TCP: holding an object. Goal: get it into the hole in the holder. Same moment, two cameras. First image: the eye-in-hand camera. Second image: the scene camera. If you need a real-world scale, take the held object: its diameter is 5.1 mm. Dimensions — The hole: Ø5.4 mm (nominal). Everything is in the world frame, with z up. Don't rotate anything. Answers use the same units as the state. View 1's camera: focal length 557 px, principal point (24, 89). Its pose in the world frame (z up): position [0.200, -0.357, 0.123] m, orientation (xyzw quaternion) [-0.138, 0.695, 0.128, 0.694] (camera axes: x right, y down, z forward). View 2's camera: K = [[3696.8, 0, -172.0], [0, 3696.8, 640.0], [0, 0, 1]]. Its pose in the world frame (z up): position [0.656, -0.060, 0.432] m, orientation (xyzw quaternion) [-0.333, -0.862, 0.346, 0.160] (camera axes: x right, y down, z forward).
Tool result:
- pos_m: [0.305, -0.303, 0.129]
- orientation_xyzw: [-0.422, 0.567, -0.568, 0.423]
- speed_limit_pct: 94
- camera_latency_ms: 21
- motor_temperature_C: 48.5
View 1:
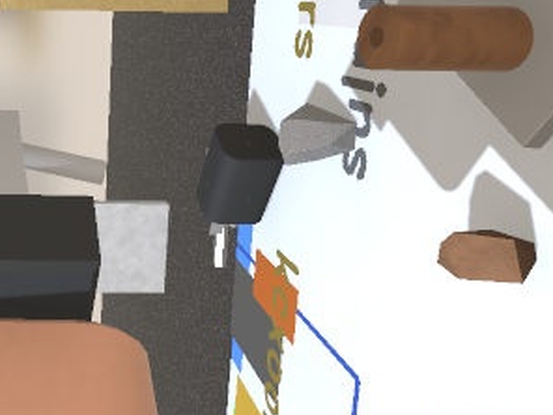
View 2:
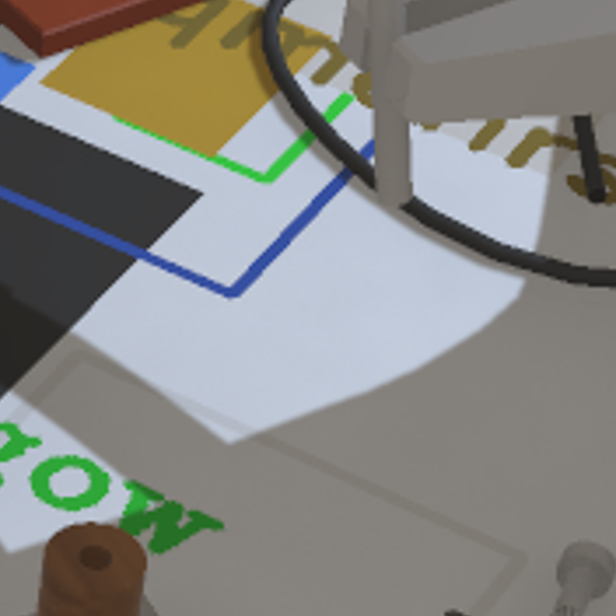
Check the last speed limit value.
94%

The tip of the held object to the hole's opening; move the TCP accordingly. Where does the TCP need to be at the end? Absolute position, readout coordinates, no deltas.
[0.334, -0.325, 0.060]

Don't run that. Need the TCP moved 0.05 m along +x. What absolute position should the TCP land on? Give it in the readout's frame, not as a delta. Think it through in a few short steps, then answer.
Now at [0.305, -0.303, 0.129]
Move by [0.050, 0.000, 0.000]
x: 0.305 + 0.050 = 0.355
y: -0.303 + 0.000 = -0.303
z: 0.129 + 0.000 = 0.129
Answer: [0.355, -0.303, 0.129]
